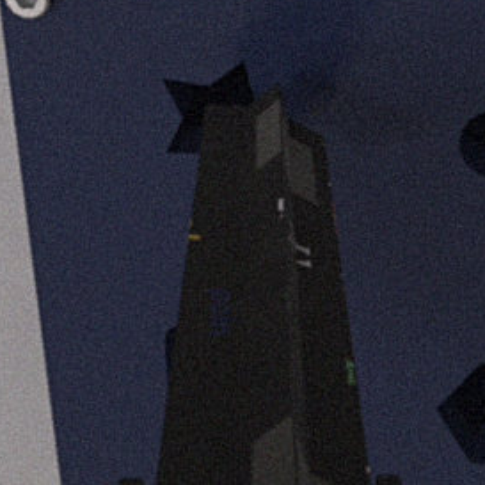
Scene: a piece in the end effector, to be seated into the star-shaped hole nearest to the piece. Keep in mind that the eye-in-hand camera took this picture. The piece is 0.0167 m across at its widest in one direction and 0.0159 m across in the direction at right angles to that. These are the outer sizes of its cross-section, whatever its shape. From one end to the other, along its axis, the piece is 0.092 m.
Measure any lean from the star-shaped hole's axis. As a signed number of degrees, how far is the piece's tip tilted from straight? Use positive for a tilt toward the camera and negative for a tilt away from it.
-7°
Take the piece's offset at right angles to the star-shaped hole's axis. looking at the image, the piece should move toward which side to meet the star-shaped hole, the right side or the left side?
the left side
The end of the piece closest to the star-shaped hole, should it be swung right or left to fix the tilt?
It should be swung right.
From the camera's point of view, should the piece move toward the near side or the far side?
Toward the far side.
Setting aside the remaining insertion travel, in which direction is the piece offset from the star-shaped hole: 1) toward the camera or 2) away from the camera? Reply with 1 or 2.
1
